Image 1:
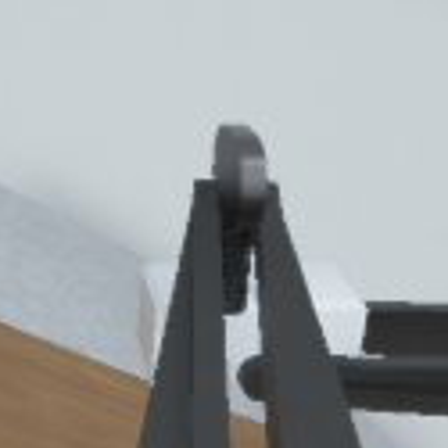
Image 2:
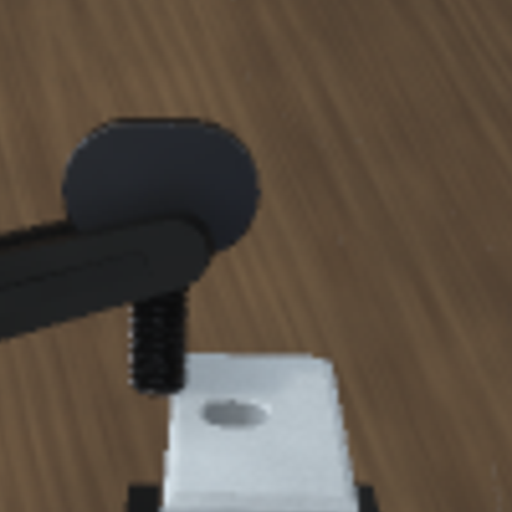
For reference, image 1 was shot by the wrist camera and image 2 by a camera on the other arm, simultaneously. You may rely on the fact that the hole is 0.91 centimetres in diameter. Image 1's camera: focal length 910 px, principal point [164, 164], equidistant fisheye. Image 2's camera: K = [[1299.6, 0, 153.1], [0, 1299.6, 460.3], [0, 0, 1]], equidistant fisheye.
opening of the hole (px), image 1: [250, 287]
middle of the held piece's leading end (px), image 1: [228, 308]
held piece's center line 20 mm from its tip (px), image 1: [235, 215]
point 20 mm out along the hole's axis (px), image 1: [260, 199]
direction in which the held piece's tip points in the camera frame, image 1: [-0.05, 0.96, 0.28]
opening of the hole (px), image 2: [234, 412]
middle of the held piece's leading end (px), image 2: [158, 386]
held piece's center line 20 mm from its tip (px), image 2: [160, 247]
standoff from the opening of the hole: 0.2 mm
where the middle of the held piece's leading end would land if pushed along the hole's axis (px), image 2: [158, 387]
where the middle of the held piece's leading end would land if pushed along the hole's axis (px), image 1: [227, 309]

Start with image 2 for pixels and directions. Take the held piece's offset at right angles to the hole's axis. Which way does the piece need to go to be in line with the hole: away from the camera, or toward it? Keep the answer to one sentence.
It needs to go toward the camera.

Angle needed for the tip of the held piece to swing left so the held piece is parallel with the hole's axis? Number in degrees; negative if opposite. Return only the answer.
-0.3

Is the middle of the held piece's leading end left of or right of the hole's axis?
left
